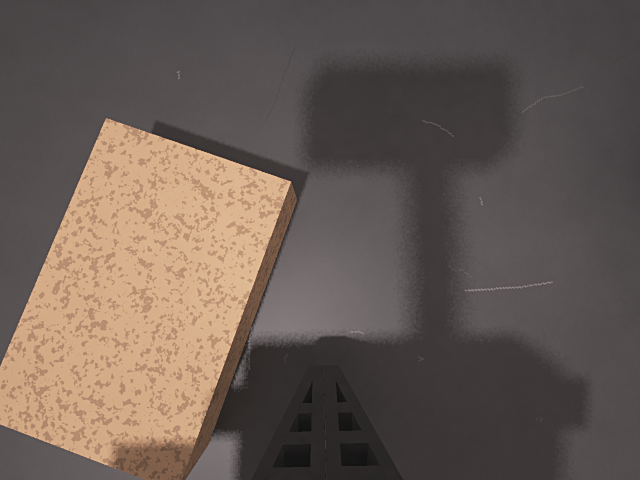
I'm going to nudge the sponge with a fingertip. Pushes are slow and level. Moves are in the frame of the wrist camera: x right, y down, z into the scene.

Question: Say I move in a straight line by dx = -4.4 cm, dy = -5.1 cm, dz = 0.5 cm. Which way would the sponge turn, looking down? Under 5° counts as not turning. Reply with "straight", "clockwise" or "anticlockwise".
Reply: anticlockwise

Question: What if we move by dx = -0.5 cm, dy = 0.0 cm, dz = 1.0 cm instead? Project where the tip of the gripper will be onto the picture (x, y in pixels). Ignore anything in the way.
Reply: (308, 371)
